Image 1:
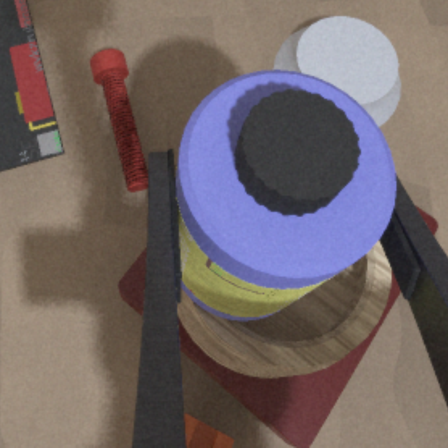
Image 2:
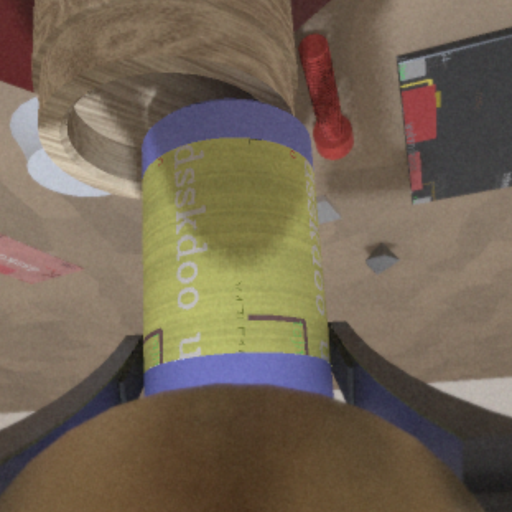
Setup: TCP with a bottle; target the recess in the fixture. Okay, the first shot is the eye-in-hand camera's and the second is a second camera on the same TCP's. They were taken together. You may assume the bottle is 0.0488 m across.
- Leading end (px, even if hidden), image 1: x=237, y=245
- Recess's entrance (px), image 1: x=284, y=249
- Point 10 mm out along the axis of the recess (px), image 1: x=290, y=243
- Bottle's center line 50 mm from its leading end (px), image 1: x=262, y=204
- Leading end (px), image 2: x=226, y=145
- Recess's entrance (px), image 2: x=170, y=142
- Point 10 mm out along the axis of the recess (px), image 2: x=171, y=173
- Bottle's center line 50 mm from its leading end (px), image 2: x=234, y=310
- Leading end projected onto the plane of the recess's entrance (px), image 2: x=226, y=141
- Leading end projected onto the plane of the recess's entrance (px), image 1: x=237, y=246

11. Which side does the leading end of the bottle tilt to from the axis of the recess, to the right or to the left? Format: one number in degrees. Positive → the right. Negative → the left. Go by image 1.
-1

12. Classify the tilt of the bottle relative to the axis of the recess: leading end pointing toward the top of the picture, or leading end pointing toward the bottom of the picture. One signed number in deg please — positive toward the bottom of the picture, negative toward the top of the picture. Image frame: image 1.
0

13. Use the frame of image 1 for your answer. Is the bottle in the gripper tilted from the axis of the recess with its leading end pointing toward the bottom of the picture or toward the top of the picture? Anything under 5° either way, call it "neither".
neither
